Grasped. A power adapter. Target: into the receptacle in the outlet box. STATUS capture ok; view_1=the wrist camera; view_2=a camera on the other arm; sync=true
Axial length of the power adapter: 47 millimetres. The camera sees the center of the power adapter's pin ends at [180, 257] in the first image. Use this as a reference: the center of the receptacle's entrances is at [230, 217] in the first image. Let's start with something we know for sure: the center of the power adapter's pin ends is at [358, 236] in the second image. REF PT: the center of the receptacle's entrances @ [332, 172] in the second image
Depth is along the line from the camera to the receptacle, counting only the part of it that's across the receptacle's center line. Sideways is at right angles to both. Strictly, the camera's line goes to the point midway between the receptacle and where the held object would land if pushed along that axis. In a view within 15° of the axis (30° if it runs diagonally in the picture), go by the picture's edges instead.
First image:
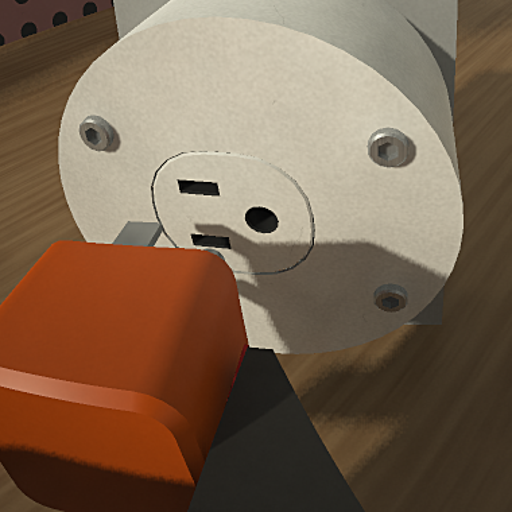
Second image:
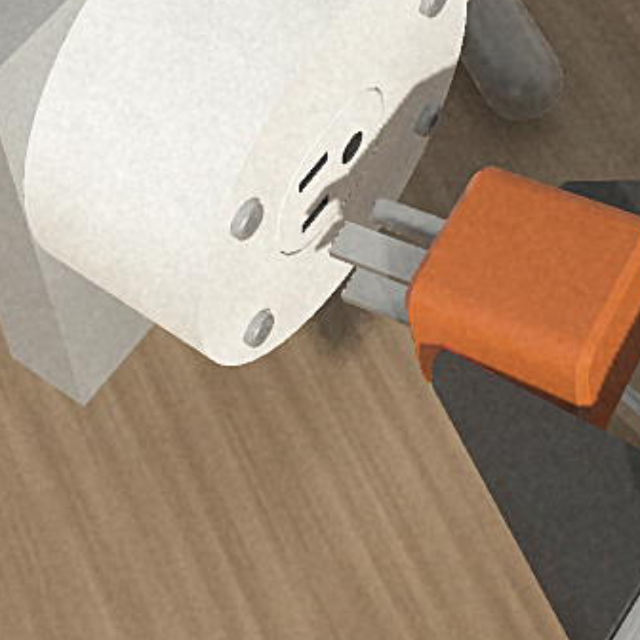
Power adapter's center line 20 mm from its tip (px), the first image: [145, 328]
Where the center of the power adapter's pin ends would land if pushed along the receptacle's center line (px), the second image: [308, 207]

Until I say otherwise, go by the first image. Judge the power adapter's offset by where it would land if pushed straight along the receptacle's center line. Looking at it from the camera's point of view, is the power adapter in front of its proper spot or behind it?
behind

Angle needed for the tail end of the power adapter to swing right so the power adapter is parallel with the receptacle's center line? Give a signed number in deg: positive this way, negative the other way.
0

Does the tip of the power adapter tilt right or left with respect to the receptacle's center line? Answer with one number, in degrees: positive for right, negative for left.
0
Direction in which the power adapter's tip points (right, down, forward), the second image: [-0.84, -0.28, 0.47]
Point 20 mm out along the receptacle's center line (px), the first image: [198, 295]
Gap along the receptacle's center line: 10 mm
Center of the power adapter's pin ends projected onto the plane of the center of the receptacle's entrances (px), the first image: [197, 222]
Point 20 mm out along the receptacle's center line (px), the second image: [433, 230]

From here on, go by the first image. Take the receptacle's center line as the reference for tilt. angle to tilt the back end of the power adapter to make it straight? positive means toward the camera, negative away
-11°

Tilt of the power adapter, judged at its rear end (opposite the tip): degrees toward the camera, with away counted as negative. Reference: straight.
11°
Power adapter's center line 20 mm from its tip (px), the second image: [468, 277]

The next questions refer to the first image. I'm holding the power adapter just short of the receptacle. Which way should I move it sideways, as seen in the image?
Right.

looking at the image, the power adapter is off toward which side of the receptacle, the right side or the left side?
the left side
